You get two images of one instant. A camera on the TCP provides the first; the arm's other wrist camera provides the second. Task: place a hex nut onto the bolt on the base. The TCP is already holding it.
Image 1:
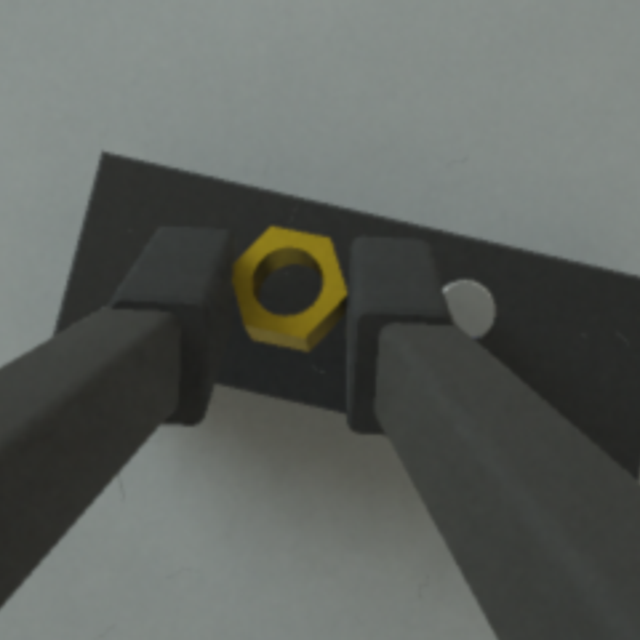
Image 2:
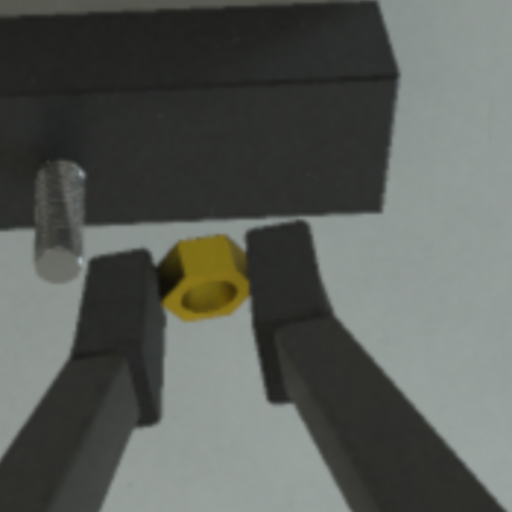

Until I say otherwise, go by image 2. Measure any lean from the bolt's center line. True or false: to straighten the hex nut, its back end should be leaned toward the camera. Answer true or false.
true
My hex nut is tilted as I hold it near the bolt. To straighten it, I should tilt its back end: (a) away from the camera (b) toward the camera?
b
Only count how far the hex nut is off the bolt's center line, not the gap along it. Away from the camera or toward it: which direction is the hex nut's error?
Toward the camera.
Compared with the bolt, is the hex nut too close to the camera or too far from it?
Too close
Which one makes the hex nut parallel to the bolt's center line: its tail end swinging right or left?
Left
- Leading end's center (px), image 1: [293, 297]
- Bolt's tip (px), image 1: [465, 310]
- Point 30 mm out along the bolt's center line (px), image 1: [500, 302]
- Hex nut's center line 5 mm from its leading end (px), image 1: [289, 285]
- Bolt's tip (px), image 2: [58, 267]
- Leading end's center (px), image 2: [200, 259]
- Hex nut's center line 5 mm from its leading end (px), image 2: [206, 286]
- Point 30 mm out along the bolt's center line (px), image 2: [54, 416]
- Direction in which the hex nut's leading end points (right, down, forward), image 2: [-0.19, -0.82, 0.54]
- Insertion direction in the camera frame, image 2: [-0.05, -0.69, 0.72]
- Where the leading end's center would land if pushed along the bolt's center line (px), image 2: [198, 244]
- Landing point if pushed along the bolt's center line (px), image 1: [294, 298]
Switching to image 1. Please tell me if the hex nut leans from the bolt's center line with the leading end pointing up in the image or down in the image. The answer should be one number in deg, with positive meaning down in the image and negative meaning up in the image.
14
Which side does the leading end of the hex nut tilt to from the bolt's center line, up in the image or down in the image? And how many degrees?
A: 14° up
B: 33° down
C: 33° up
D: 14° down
D
